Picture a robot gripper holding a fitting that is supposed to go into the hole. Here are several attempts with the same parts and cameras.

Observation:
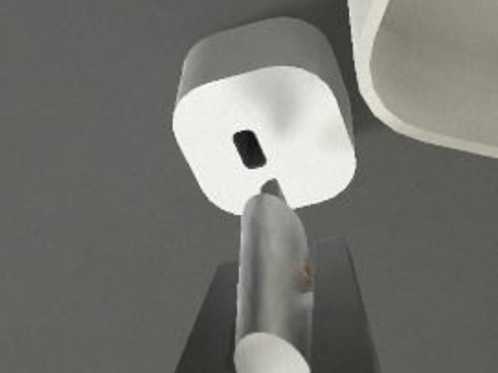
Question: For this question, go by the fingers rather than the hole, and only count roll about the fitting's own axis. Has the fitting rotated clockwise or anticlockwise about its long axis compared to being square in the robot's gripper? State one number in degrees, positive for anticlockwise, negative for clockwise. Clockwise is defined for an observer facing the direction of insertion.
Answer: 0

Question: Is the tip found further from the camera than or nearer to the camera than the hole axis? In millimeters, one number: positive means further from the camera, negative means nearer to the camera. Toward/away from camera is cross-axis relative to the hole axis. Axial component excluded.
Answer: 2.0

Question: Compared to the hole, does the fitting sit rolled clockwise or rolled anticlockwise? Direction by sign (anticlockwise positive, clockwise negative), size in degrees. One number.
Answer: 0

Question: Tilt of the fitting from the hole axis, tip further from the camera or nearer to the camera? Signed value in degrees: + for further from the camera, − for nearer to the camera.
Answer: 2

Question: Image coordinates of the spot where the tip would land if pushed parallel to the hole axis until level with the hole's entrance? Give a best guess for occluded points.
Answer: [276, 158]

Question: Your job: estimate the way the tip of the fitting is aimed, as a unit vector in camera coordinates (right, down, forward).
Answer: [-0.04, -0.59, 0.80]

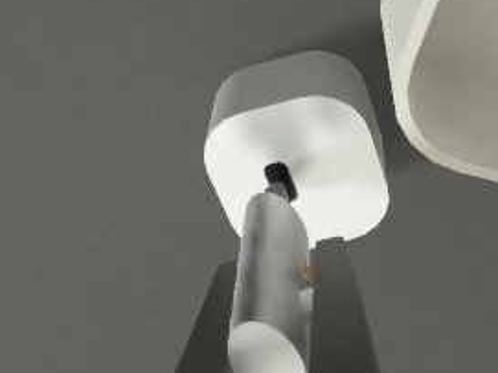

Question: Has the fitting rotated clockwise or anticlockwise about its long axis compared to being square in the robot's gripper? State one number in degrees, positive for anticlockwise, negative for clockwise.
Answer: 0

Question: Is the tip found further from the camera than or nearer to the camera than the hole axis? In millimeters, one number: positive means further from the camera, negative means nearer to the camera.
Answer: 0.0

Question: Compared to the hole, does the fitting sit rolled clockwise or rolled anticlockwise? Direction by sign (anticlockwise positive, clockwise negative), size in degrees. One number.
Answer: 0

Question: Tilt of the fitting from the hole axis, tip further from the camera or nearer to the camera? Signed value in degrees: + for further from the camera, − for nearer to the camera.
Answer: 0

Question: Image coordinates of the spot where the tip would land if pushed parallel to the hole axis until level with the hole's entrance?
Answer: [281, 183]

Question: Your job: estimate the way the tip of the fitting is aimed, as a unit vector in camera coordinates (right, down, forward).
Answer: [0.00, -0.55, 0.84]

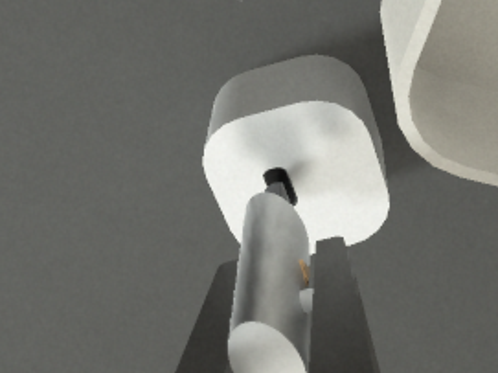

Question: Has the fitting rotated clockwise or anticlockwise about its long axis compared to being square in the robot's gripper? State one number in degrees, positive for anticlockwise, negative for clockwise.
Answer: 0

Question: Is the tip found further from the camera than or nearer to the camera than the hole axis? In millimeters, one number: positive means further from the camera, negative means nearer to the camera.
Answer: -0.1

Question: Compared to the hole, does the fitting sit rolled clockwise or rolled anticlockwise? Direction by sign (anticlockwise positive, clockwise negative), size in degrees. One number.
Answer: 0

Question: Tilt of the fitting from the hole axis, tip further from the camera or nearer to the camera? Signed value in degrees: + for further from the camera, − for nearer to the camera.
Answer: 0

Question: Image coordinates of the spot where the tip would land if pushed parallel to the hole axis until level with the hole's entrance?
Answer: [280, 188]

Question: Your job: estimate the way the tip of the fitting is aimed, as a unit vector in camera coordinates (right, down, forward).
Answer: [0.00, -0.55, 0.84]

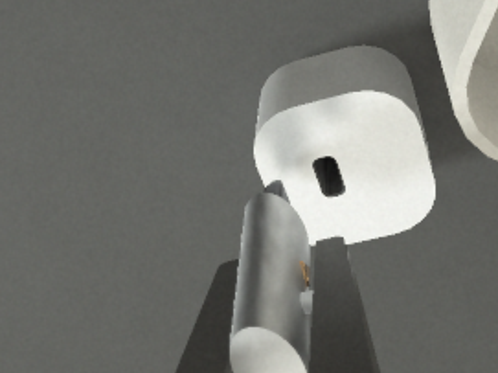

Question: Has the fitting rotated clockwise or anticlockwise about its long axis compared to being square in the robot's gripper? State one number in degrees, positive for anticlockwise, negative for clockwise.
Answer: 0

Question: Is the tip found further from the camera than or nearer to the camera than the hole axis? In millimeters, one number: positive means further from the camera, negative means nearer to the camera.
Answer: 0.4

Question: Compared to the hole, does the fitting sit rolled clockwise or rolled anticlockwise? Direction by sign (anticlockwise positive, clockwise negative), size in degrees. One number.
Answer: 0

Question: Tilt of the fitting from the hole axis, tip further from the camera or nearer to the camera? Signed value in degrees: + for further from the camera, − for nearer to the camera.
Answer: -1

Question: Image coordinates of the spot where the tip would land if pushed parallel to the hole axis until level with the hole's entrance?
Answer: [280, 177]

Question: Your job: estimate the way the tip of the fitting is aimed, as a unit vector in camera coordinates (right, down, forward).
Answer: [-0.01, -0.57, 0.82]

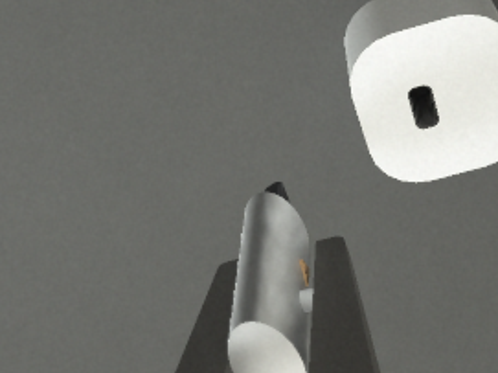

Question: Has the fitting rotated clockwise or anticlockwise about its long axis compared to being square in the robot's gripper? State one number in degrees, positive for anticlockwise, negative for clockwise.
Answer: 0

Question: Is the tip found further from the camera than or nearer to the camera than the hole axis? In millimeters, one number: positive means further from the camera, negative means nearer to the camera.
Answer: 9.2

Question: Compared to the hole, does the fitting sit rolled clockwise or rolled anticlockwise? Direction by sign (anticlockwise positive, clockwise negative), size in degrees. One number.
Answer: 0

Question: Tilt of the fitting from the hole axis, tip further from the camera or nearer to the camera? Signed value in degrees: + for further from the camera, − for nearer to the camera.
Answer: 0

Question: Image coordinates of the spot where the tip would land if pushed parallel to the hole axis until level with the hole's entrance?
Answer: [280, 161]

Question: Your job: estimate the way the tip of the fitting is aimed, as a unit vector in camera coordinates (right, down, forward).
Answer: [0.00, -0.55, 0.84]

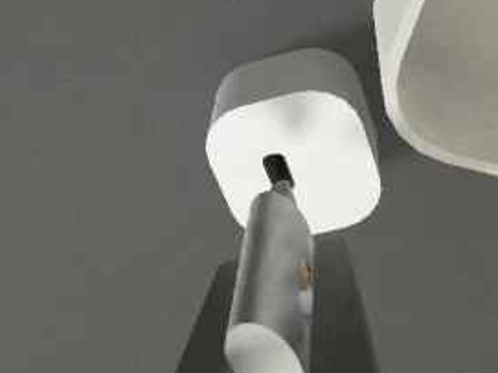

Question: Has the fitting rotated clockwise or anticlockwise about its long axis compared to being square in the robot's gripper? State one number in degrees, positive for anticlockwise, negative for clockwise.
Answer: 0

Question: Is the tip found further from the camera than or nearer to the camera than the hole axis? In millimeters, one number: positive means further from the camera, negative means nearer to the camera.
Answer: -4.7

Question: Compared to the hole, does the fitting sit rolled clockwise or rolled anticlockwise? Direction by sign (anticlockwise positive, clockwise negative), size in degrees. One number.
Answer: 0

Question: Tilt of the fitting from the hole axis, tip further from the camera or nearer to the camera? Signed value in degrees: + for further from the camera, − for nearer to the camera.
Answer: -1

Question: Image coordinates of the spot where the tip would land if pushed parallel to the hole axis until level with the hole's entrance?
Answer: [288, 157]

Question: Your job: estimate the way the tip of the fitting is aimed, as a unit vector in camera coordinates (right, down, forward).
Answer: [0.04, -0.56, 0.83]
